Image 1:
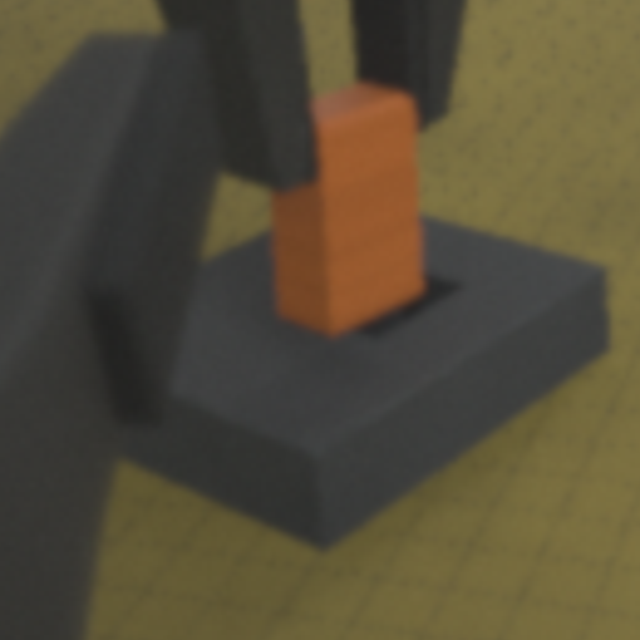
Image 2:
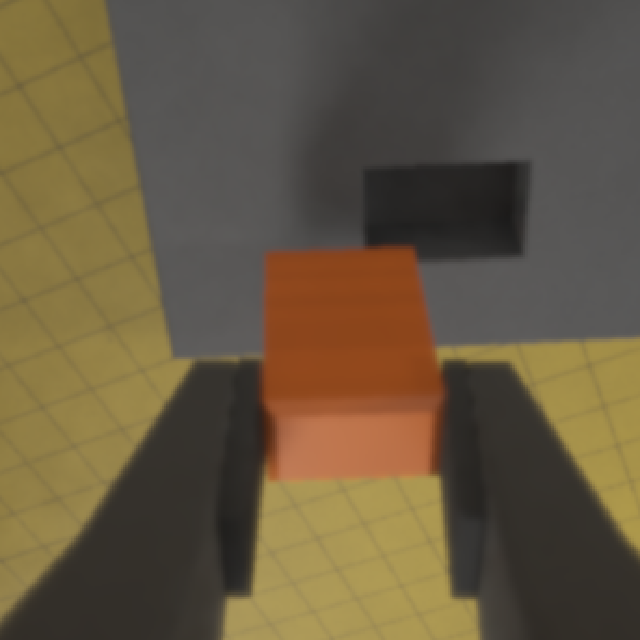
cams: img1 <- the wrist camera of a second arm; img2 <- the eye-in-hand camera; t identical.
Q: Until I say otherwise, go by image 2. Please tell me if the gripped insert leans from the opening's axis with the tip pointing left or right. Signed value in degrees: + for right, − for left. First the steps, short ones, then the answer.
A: Tip at x=339, y=282
30 mm back along its center line: x=354, y=444
If it were straight, that would be at x=342, y=446
The difference has a component of 12.3 px right
At about 10.12 px/mm, that's 12.3 / 10.12 = 1.2 mm
Its tail end leans asin(1.2 / 30) = 2° that way, so its tip points left
Answer: -2
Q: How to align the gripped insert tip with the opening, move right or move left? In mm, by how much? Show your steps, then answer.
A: Tip at x=339, y=282, opening at x=445, y=214
Gap along the axis ≈ 5.4 mm
Pushed straight in, it lands at x=338, y=258
Its miss has a component of 111.1 px left
Scale that way ≈ 8.07 px/mm
Offset = 111.1 / 8.07 = 13.8 mm
Answer: right, 13.8 mm
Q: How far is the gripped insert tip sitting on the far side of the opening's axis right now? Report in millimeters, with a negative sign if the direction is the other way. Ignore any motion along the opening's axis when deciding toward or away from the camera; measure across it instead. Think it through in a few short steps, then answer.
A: Image 2: tip at x=339, y=282, opening at x=445, y=214
Image 1: tip at x=352, y=310, opening at x=389, y=299
Let g be the gap along the axis, d the offset away from image 2's camera, and s the offset to the right in image 2
s ≈ -13.8 mm
In image 2 it looks 5.3 mm out along the axis: 0.49 g + 0.87 d + 0.1 s = 5.3
In image 1 it looks -1.1 mm out along the axis: 0.9 g - 0.28 d + 0.34 s = -1.1
Solving: g = 5.4 mm, d = 4.6 mm
Answer: 4.6
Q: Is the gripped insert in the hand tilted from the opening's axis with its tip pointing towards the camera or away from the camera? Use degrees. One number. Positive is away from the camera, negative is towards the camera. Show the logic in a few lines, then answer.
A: If it were straight, the gripped insert would be seen about 33° from end-on
It's seen about 32° from end-on
Its tail end leans 33 - 32 = 1° towards the camera, so its tip points away from the camera
Answer: 1
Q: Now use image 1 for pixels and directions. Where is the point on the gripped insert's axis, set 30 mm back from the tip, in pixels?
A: x=340, y=105
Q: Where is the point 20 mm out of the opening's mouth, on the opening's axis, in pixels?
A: x=379, y=174
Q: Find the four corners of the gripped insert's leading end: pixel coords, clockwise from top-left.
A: x=291, y=321, x=369, y=285, x=410, y=299, x=333, y=337
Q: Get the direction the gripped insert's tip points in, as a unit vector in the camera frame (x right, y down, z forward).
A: [0.02, 0.95, 0.30]
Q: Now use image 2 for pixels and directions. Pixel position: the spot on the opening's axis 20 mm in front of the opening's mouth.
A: x=463, y=305
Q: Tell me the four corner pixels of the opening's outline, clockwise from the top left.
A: x=362, y=169, x=531, y=161, x=524, y=256, x=365, y=263
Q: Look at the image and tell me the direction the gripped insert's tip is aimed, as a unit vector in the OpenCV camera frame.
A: [-0.05, -0.62, 0.78]
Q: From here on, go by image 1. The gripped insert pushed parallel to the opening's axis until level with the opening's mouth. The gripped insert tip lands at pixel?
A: x=354, y=345
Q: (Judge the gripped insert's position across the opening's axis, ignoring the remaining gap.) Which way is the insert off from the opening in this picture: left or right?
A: left
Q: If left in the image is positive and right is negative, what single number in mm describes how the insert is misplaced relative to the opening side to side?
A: +5.4 mm
